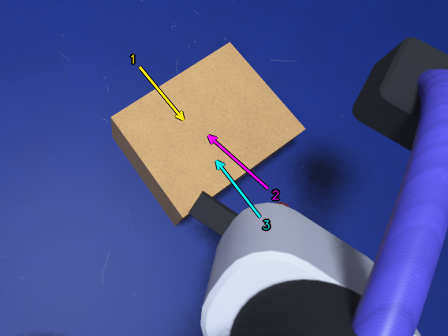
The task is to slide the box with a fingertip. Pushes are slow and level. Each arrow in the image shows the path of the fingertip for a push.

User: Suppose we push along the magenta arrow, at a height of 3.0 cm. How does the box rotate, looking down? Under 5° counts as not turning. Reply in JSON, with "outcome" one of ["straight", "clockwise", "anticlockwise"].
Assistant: {"outcome": "straight"}
